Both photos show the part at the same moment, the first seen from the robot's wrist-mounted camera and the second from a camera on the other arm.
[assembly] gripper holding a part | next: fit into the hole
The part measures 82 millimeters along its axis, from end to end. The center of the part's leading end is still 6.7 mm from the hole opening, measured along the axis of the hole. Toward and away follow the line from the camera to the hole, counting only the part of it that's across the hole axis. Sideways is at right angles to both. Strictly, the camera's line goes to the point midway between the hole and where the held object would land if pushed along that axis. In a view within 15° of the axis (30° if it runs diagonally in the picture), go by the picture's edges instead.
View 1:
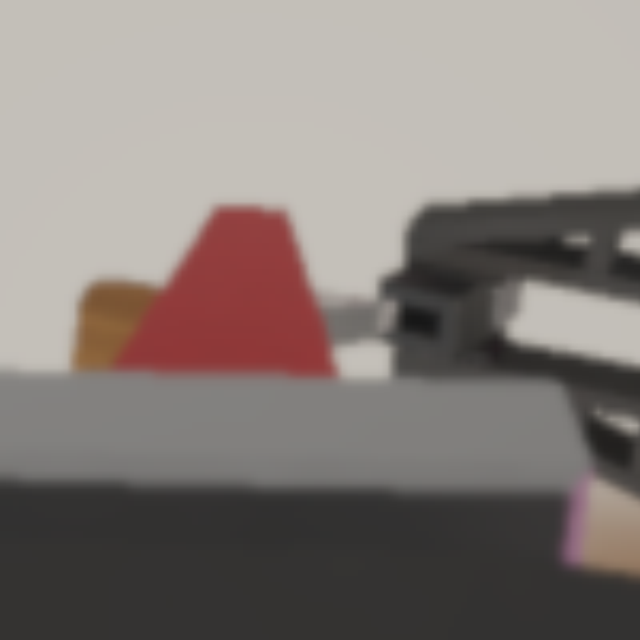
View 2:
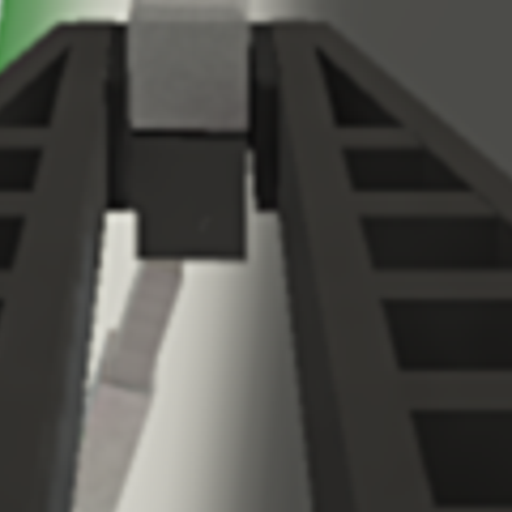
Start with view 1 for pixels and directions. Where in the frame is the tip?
(370, 311)
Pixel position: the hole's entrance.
(415, 321)
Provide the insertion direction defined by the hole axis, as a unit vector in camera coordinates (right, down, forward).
[0.53, -0.32, 0.79]
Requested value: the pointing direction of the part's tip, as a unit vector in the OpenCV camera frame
[0.34, -0.08, 0.94]
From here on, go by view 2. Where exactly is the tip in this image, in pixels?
(165, 253)
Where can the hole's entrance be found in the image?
(193, 217)
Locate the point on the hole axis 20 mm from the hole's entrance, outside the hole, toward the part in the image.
(195, 394)
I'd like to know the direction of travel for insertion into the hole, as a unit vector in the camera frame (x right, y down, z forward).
[-0.01, -0.91, -0.42]
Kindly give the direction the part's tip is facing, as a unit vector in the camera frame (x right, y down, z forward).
[0.28, -0.93, -0.25]
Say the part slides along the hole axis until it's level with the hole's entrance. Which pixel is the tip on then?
(164, 192)
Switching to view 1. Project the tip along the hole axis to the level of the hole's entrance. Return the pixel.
(393, 297)
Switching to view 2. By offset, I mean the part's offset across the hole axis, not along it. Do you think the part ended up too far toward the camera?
No
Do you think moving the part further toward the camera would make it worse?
No
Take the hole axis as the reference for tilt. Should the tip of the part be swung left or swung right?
It should be swung left.
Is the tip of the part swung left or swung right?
It's swung right.
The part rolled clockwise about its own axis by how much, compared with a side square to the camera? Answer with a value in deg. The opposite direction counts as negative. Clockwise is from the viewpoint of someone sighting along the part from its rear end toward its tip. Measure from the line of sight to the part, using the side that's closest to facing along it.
6
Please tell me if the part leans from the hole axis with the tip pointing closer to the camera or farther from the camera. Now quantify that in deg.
9° farther
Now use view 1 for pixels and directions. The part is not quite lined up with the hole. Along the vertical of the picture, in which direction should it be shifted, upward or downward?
Downward
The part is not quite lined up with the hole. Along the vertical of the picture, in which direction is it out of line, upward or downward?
Upward
